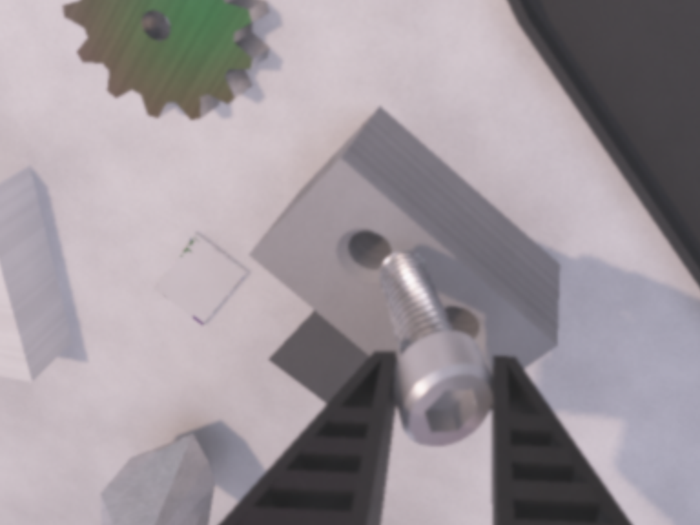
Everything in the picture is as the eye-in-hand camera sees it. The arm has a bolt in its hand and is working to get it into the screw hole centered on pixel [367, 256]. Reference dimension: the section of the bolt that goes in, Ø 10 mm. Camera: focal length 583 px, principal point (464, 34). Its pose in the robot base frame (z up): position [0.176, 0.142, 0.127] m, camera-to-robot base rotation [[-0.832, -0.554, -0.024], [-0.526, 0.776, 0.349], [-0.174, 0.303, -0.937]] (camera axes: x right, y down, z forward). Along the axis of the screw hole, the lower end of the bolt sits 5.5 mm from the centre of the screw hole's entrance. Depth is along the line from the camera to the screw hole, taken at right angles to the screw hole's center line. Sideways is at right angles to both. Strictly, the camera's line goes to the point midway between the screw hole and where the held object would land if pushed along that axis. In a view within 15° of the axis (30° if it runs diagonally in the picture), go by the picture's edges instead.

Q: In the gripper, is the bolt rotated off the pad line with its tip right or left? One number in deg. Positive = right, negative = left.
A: -20

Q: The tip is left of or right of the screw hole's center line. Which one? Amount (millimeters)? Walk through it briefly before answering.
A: Tip at (401, 269), screw hole at (367, 256)
Gap along the axis ≈ 5.5 mm
Pushed straight in, it lands at (408, 252)
Its miss has a component of 36.3 px right
Scale that way ≈ 4.56 px/mm
Offset = 36.3 / 4.56 = 8.0 mm
=> 8.0 mm right

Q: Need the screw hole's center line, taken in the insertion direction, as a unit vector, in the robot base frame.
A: [0.00, 0.00, -1.00]

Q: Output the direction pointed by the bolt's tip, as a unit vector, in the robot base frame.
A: [0.39, 0.28, -0.88]

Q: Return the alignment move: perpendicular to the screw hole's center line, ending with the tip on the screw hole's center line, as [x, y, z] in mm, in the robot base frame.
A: [6.8, 7.1, 0.0]

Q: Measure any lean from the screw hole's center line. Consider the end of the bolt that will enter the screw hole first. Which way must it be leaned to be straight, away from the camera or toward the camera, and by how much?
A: Toward the camera, 13°

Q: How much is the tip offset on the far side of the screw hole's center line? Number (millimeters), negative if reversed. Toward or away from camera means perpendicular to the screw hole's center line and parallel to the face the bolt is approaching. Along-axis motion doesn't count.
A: -5.9

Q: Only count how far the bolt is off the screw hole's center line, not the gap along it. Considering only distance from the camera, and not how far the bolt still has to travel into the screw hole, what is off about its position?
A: It is too close to the camera

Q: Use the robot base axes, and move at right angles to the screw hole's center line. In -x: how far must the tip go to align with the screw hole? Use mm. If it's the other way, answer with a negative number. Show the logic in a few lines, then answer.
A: Move right ≈ -8.0 mm, along [-0.99, -0.17, 0.00]
Move away from the camera ≈ 5.9 mm, along [-0.17, 0.99, 0.00]
x: -8.0 × -0.99 + 5.9 × -0.17 = 6.9 mm
=> -6.9
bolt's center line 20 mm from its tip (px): (426, 340)
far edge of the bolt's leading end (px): (395, 289)
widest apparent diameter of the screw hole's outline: 46 px
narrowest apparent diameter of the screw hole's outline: 37 px
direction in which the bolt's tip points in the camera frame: [-0.32, -0.26, 0.91]
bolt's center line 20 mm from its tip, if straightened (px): (370, 346)
